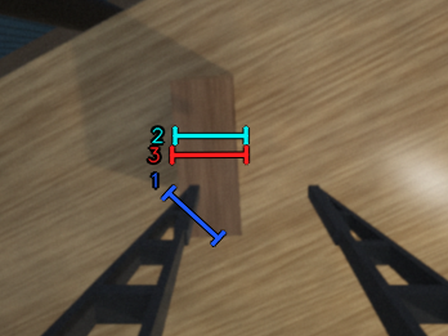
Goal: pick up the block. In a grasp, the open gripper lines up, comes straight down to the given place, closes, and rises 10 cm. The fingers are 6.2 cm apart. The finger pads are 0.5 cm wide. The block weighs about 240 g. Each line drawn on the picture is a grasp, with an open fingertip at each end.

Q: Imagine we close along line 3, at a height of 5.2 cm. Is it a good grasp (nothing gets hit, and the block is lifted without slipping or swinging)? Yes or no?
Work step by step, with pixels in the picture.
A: Open fingertips: (172, 155) and (246, 154)
Way in: clear.
The fingers overlap it by 1.6 cm from their tips.
Width at the pads: 4.7 cm
Once gripped, the pads press on it head-on.
Weight: about 240 g
Center of mass: (210, 147), 0.1 cm horizontally from the middle of where it's gripped
The pads can hold that.
Answer: Yes
